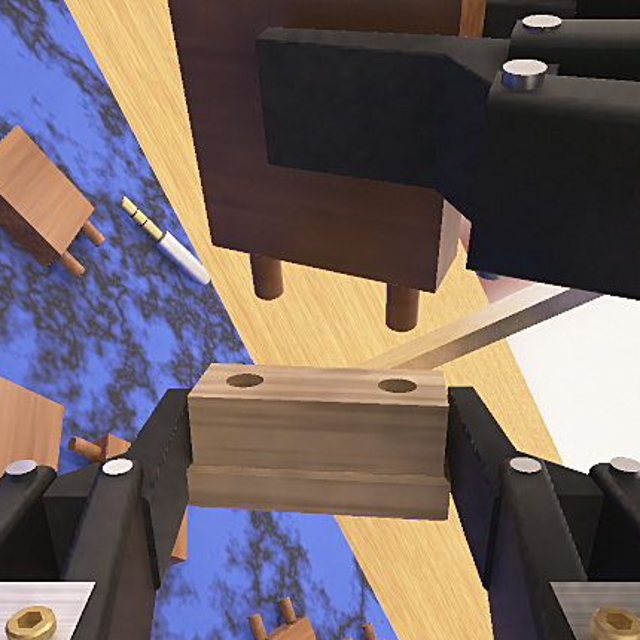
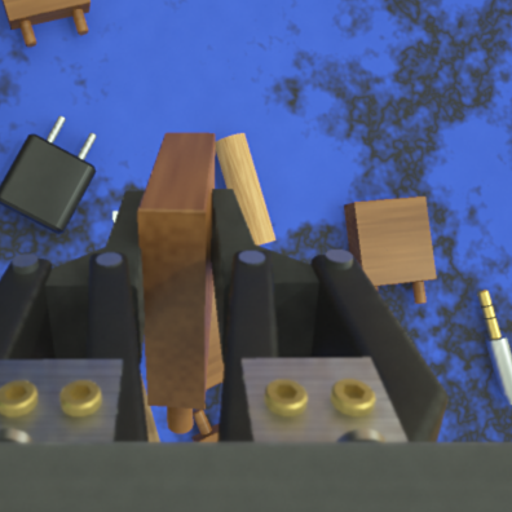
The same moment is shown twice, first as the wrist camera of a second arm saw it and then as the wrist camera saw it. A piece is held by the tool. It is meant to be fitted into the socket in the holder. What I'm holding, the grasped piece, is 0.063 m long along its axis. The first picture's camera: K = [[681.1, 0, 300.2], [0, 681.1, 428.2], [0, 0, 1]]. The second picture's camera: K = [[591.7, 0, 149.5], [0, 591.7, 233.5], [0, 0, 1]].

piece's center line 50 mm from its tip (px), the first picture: (322, 45)
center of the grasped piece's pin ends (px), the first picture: (333, 308)
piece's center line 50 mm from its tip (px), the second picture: (182, 218)
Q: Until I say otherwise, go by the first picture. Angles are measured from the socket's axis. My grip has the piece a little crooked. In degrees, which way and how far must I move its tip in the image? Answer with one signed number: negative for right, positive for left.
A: 2.3°
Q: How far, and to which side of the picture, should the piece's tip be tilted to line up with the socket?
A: 2.3° to the left
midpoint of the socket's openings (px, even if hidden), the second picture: (119, 405)
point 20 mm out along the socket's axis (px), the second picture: (143, 346)
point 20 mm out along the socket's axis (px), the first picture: (319, 280)
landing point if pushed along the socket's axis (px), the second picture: (171, 414)
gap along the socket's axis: 0.0108 m
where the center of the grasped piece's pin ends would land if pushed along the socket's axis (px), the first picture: (332, 357)
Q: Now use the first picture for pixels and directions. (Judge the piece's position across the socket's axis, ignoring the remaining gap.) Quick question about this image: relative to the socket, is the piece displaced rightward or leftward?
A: It's displaced rightward.
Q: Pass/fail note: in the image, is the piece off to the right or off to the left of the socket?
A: Off to the right
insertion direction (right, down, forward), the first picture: [0.01, 0.90, 0.43]
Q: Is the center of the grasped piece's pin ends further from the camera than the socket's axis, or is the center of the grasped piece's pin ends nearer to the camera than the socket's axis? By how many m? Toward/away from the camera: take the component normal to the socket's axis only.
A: further, 0.0148 m
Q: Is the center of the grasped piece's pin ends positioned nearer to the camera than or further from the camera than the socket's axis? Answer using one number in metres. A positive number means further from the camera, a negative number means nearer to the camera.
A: 0.0148
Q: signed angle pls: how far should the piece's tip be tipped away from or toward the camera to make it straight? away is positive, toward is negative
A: -21.5°
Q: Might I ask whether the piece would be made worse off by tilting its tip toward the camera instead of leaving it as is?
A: No
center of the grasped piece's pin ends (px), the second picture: (185, 384)
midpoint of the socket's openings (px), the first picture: (320, 383)
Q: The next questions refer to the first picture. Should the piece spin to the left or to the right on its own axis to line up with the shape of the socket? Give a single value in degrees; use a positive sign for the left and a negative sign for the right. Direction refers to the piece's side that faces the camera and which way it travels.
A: -19.2
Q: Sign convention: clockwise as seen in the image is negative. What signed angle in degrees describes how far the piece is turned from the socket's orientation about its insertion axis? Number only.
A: -19.2
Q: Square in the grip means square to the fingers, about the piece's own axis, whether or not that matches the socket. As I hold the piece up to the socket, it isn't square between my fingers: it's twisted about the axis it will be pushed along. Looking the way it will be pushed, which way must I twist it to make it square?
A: Counterclockwise
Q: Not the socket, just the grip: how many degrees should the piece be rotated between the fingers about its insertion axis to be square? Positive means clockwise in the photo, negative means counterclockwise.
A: -5.6°
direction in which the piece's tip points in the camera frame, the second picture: [0.04, 0.88, 0.47]
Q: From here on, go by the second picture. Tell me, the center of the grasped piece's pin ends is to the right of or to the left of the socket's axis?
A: right
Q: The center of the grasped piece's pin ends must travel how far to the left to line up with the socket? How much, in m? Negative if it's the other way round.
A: 0.0139
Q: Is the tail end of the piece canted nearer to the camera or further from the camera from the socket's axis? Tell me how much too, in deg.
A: nearer, 9.9°
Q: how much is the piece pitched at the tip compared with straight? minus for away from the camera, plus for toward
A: -9.9°
